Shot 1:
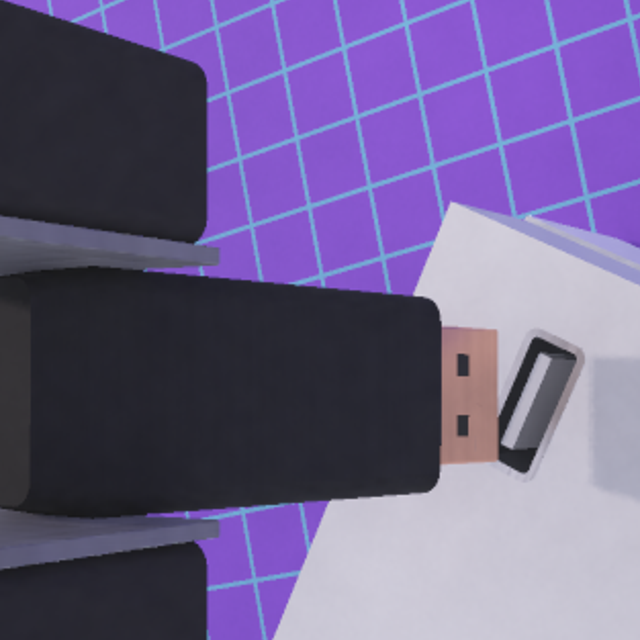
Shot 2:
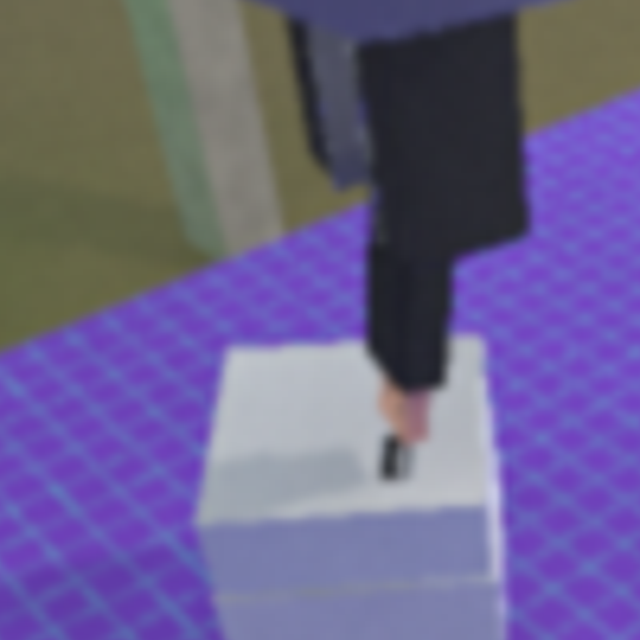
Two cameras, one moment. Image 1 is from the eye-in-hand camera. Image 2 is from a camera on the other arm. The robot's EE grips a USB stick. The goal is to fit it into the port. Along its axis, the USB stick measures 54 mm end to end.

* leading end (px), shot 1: x=478, y=395
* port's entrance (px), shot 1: x=530, y=405
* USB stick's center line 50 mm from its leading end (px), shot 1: x=37, y=392
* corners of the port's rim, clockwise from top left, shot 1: x=534, y=334, x=579, y=356, x=526, y=476, x=483, y=452
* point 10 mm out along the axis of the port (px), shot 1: x=485, y=406
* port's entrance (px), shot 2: x=396, y=457
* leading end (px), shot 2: x=403, y=425
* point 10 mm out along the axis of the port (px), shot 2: x=389, y=414
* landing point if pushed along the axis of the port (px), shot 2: x=408, y=456
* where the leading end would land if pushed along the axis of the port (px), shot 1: x=511, y=395

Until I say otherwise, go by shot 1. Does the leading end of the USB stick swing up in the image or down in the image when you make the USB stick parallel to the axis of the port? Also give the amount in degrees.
0°

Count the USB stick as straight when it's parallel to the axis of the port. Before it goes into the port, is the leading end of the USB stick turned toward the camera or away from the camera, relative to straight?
toward

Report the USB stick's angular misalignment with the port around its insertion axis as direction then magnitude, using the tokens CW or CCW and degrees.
CCW 25

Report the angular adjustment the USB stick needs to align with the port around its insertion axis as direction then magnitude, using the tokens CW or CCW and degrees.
CW 25

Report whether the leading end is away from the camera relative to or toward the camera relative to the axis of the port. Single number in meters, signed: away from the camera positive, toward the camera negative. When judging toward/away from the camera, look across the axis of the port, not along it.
0.002

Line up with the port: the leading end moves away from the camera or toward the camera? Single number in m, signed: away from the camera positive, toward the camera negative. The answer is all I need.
-0.002

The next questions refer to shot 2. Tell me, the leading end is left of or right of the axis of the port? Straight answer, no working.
right
